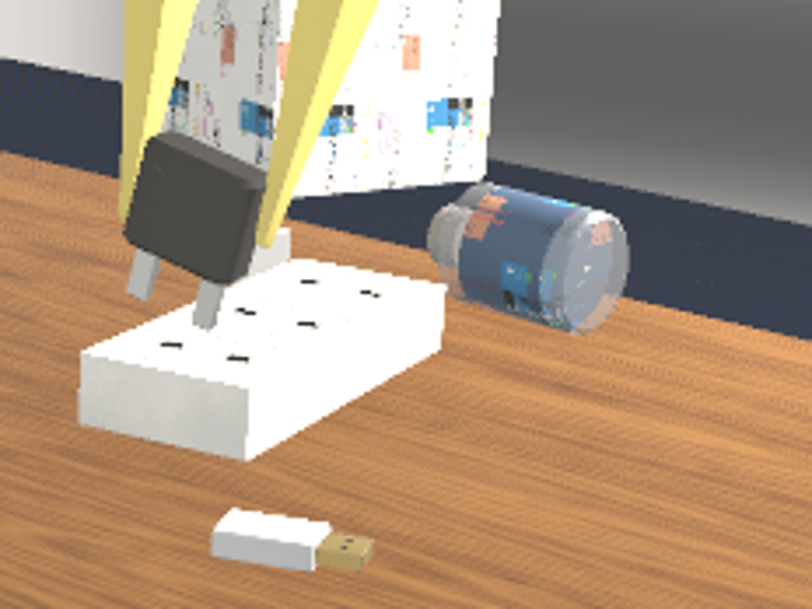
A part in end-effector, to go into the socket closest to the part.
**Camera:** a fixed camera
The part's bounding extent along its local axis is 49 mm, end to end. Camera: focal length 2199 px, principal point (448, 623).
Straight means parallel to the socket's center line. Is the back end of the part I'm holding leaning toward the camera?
Yes.
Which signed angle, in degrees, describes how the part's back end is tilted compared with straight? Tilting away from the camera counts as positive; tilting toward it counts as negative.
-7°
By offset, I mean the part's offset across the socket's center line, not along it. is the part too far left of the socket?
yes
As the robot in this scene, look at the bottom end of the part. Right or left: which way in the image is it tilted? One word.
left
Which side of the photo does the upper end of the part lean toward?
The right.
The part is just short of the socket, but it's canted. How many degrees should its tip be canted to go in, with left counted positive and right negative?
-12°
